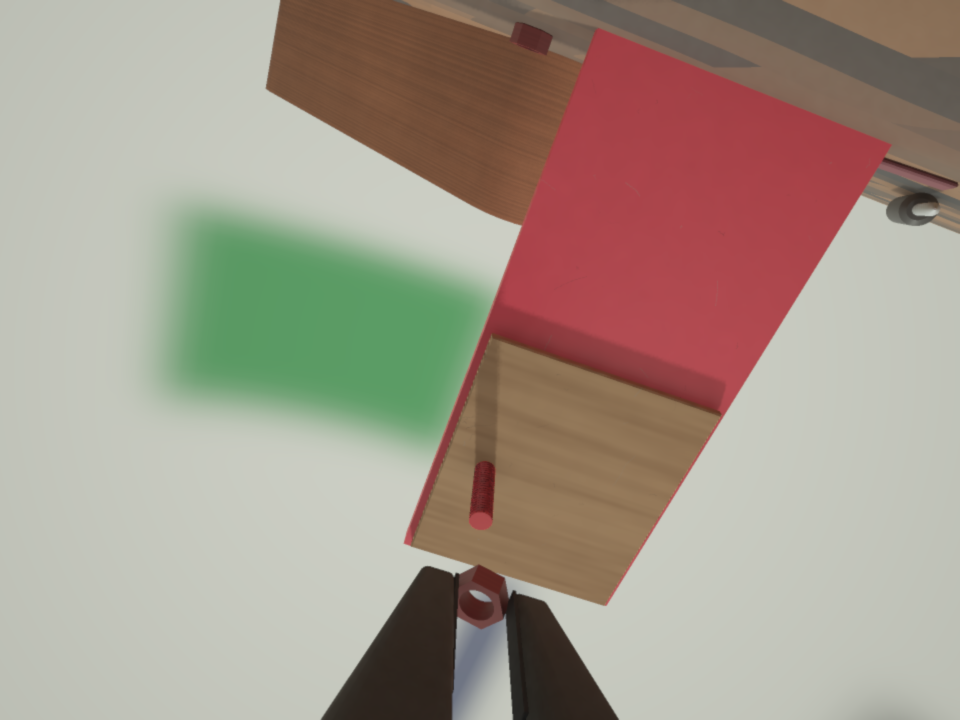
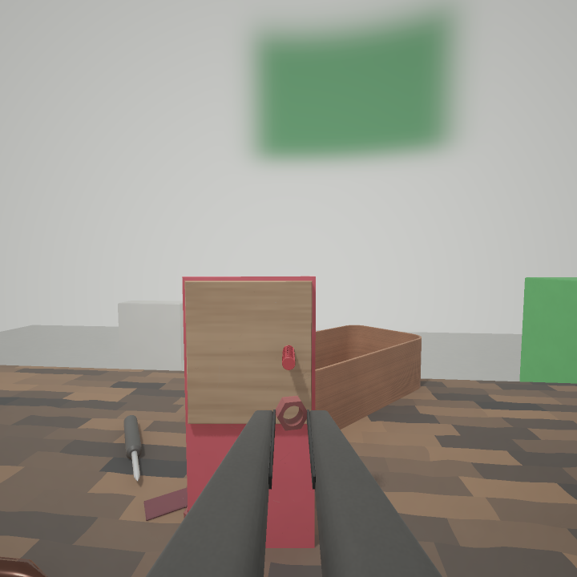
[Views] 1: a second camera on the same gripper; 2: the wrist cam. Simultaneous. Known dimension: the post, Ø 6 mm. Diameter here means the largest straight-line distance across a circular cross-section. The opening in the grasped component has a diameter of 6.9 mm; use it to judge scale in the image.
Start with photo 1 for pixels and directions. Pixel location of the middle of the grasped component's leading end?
[483, 587]

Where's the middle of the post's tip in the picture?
[480, 521]

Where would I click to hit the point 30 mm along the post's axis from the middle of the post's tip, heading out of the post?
[472, 623]

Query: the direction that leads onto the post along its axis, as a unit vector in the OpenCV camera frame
[0.06, -0.42, 0.90]

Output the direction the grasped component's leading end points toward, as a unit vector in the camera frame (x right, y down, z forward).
[0.29, -0.33, 0.90]

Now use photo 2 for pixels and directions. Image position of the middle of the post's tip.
[288, 363]

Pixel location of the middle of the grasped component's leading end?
[289, 409]

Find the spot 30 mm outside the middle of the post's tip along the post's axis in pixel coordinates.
[288, 390]

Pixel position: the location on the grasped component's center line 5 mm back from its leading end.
[293, 415]

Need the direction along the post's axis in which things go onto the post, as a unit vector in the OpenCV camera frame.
[0.00, -0.07, 1.00]

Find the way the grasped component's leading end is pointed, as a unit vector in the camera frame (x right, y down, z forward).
[-0.24, -0.07, 0.97]

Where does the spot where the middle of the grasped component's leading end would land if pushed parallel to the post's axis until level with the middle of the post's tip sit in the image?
[289, 381]

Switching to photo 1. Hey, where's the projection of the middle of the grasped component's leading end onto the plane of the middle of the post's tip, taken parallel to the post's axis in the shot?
[490, 497]

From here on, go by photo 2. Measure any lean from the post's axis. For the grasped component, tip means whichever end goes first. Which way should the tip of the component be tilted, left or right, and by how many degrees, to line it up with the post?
Right, 14 degrees

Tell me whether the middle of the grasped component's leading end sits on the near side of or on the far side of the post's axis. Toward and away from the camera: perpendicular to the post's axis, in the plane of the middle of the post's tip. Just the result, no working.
far side

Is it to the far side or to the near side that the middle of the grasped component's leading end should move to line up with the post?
near side

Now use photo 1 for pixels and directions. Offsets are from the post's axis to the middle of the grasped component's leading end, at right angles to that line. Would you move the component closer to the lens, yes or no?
No

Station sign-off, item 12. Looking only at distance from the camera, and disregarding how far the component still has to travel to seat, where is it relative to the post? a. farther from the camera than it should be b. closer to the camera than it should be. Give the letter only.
b
